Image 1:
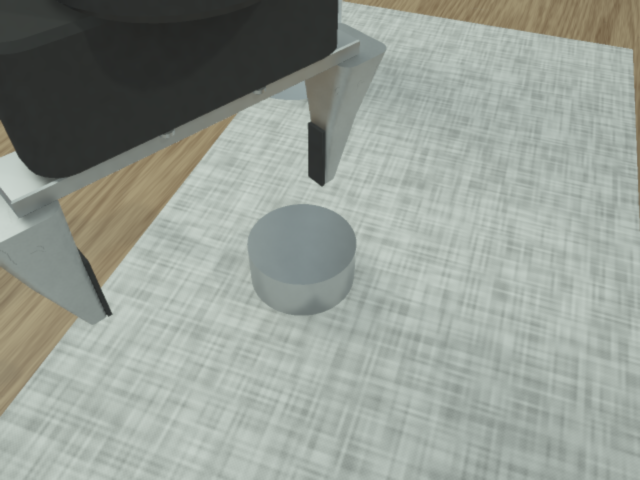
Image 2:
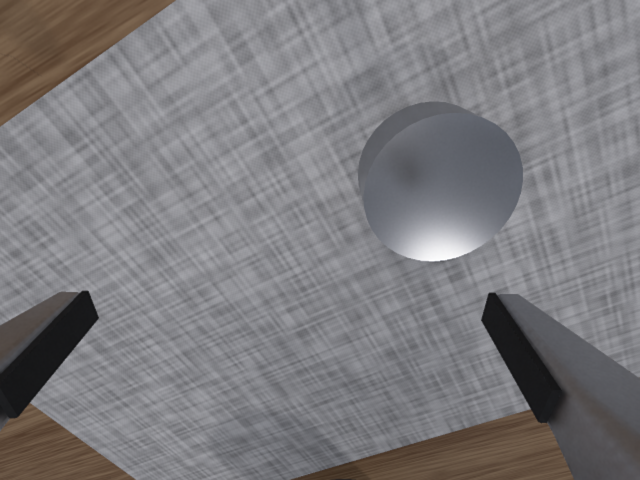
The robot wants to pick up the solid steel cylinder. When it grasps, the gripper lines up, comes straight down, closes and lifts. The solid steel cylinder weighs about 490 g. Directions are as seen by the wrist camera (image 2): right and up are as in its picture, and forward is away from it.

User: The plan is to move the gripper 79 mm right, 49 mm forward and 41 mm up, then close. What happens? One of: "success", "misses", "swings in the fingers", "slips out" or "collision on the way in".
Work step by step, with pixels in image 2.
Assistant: Open fingertips: (373, 177) and (629, 177)
Their height above the table: 10 mm
Way in: a finger hits the solid steel cylinder at (378, 180).
Answer: collision on the way in
